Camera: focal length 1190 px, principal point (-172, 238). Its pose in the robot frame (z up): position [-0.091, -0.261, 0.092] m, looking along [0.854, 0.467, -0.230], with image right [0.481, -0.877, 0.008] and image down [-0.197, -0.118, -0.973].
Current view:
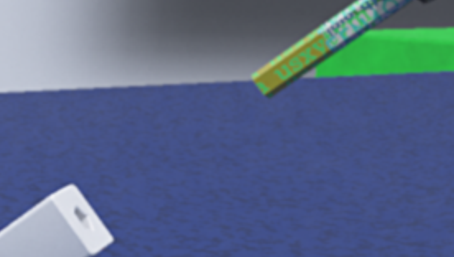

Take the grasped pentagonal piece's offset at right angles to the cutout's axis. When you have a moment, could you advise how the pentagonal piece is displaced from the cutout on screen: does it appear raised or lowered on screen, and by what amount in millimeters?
Raised, 1.4 mm
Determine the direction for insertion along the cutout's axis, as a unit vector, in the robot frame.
[0.00, 0.76, -0.65]
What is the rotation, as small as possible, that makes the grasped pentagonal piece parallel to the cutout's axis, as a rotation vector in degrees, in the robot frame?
[0, -3, -3]
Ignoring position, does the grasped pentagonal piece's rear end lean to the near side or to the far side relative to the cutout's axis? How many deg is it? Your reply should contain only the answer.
far side, 4 degrees
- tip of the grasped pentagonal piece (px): (260, 87)
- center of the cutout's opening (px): (83, 218)
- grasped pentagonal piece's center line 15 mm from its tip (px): (318, 46)
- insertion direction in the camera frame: [-0.67, 0.54, 0.50]
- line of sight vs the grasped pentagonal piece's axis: 84 degrees
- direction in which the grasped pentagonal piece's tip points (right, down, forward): [-0.71, 0.55, 0.44]
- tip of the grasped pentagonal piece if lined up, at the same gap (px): (264, 91)
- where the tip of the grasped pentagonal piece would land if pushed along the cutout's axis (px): (79, 214)
